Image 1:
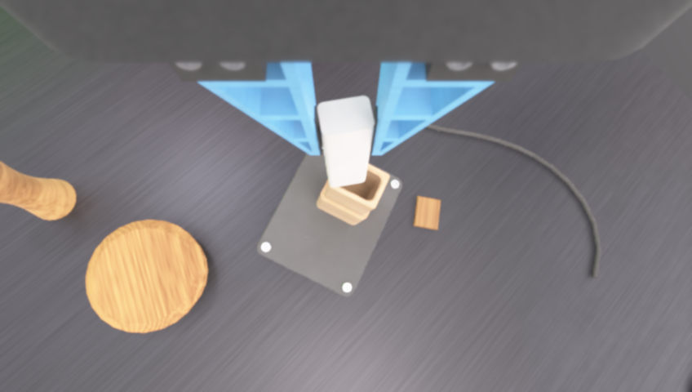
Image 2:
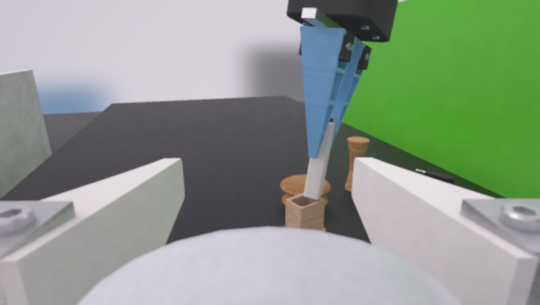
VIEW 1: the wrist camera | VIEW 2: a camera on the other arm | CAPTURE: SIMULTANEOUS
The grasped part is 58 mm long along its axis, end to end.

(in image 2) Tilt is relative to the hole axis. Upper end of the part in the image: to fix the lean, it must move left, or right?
left
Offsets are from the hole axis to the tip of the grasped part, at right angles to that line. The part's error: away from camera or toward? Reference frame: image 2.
Away from the camera.
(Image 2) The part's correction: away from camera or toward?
Toward the camera.
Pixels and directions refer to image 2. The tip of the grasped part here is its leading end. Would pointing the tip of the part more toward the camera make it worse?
Yes
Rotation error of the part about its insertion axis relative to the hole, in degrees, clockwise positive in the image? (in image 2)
-36
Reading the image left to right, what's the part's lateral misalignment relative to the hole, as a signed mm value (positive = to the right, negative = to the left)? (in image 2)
+6 mm
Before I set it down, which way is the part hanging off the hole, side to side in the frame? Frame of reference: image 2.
Right
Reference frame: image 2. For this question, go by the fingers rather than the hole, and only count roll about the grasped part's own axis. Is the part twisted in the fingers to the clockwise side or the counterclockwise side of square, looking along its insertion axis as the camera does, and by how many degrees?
the counterclockwise side, 10 degrees
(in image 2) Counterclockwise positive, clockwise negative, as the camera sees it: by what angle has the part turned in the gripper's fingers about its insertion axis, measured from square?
10°
